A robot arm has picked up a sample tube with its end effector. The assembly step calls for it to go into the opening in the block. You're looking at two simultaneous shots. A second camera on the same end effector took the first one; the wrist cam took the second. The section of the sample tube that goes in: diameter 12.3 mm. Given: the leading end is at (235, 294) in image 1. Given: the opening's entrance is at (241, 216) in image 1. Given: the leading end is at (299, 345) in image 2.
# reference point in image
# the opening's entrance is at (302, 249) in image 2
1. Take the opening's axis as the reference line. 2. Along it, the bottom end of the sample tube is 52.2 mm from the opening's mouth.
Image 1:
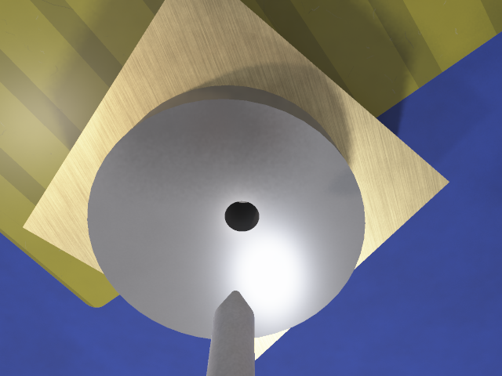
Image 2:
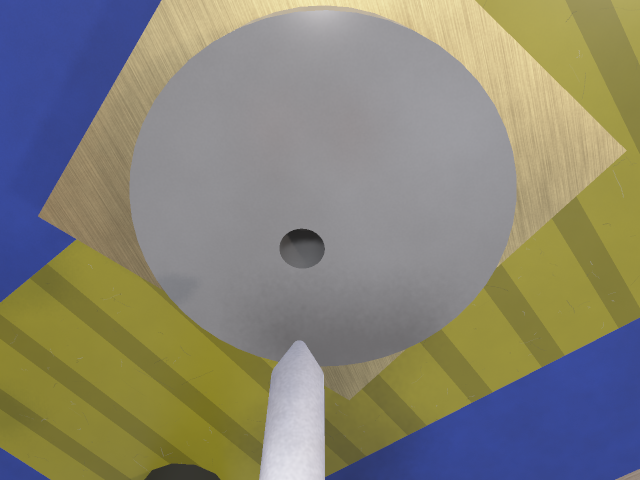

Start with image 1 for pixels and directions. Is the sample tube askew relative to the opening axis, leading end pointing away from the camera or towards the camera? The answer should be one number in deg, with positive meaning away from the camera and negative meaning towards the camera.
2
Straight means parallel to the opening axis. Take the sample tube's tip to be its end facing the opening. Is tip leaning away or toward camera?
away
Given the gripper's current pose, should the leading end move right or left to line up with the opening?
Right
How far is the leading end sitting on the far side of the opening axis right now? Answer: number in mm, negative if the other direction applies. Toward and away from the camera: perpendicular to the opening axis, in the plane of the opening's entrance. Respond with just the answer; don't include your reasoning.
1
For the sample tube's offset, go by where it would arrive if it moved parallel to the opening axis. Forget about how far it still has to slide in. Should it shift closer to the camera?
Yes
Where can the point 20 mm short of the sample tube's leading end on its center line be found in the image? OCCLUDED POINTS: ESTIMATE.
(232, 338)
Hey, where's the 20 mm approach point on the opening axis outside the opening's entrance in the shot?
(240, 240)
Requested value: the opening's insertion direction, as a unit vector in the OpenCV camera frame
[0.00, -0.41, 0.91]
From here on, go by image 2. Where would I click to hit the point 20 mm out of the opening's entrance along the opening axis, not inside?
(300, 279)
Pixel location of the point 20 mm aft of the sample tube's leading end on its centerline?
(296, 407)
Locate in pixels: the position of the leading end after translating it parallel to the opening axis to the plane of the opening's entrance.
(305, 246)
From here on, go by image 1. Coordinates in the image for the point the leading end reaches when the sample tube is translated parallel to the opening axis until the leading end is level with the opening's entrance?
(239, 218)
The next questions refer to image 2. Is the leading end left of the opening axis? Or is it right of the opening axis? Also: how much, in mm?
1 mm right
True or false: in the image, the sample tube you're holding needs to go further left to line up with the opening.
True
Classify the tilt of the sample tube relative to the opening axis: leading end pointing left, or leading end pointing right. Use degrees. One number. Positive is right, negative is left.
0
